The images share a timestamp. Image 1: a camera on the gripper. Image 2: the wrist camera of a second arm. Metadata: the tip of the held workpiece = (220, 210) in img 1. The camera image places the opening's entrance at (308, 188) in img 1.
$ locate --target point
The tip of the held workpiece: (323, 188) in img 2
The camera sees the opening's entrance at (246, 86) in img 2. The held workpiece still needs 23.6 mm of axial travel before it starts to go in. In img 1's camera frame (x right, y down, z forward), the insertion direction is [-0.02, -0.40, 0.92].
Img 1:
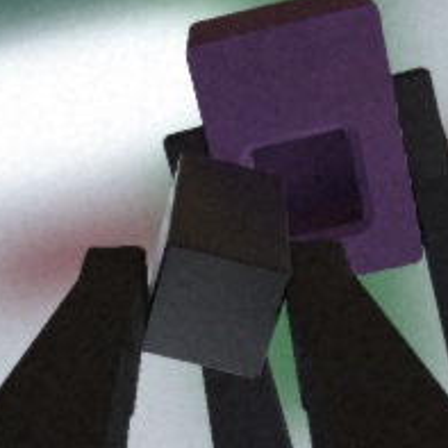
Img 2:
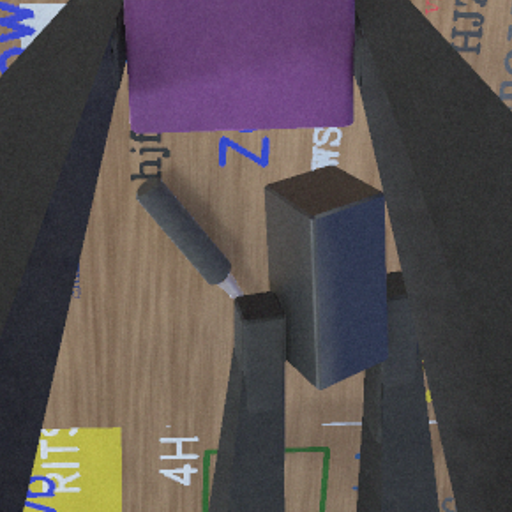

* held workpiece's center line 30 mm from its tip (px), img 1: (215, 297)
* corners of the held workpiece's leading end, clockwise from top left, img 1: (184, 152), (281, 178), (254, 265), (160, 242)
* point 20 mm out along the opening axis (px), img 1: (317, 229)
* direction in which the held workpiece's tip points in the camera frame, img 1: [0.01, -0.44, 0.90]
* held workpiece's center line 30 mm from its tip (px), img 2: (328, 332)
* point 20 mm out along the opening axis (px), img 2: (248, 194)
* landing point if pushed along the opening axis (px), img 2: (323, 68)
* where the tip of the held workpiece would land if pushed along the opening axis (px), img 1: (220, 164)
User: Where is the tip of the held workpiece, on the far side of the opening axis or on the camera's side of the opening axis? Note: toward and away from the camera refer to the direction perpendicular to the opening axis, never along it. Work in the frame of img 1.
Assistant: camera's side
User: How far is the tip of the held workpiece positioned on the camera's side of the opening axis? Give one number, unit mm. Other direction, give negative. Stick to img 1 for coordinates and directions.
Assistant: 6.5
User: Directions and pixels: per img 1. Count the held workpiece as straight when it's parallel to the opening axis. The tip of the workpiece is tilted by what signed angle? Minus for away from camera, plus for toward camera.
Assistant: +1.9°
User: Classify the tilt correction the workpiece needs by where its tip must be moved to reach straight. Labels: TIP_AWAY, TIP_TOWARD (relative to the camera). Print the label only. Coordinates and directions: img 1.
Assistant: TIP_AWAY
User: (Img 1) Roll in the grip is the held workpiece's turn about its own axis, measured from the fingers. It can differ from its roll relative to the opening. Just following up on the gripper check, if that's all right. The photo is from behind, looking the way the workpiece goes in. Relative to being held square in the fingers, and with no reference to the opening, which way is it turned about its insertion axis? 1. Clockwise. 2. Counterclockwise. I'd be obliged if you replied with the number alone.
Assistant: 1
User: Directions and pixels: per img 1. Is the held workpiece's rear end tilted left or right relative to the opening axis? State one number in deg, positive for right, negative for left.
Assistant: -1.6
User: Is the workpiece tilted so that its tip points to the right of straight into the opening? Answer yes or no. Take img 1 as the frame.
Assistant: yes
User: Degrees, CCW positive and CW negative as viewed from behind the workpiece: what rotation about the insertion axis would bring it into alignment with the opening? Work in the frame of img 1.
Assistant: 28.6°
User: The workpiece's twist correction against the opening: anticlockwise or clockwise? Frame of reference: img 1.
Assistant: The twist correction is anticlockwise.
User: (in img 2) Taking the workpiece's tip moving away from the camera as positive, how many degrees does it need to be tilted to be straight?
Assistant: -1.6°
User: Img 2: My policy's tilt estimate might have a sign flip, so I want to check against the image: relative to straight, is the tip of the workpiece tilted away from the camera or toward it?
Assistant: The tip is tilted away from the camera.
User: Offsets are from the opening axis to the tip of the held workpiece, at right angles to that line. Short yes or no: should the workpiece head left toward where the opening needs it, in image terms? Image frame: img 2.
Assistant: Yes
